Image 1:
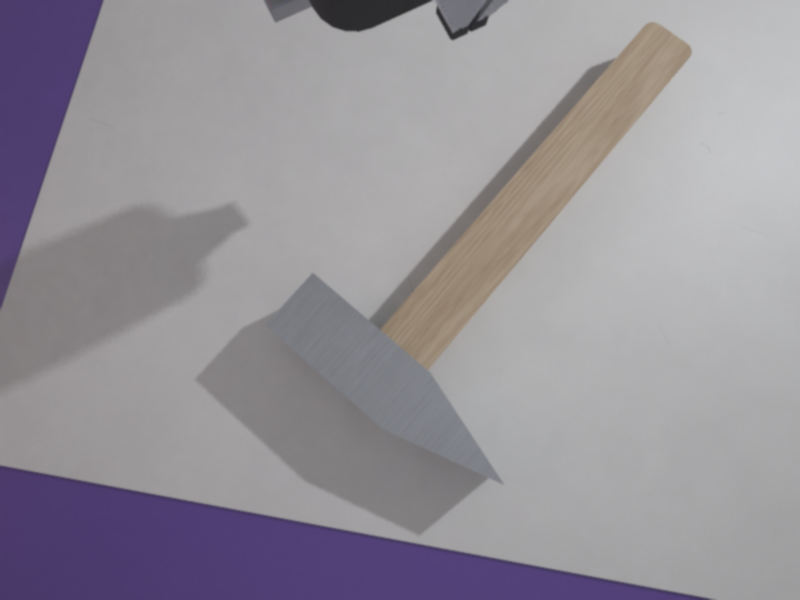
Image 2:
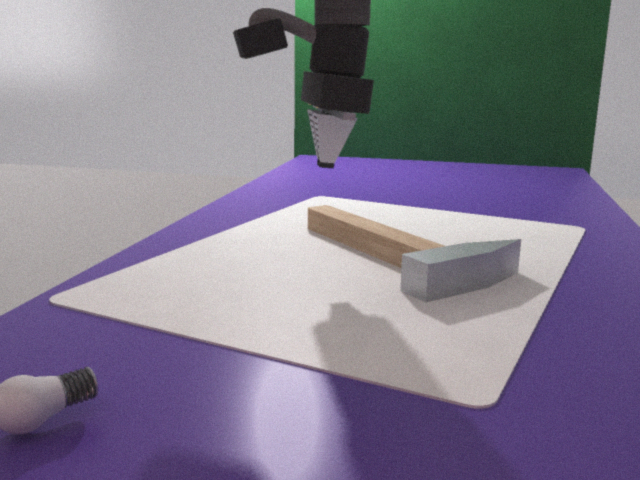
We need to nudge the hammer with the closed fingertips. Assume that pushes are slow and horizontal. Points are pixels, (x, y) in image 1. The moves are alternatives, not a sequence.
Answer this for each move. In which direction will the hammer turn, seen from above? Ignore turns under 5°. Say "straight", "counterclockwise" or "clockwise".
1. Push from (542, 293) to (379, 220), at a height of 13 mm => counterclockwise
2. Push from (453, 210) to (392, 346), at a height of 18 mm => clockwise
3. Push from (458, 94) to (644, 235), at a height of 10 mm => clockwise
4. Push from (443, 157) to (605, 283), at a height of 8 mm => clockwise
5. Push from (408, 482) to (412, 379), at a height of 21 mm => counterclockwise
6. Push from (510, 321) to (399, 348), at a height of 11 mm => counterclockwise
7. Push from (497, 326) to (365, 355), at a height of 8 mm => counterclockwise
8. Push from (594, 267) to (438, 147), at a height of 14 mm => counterclockwise
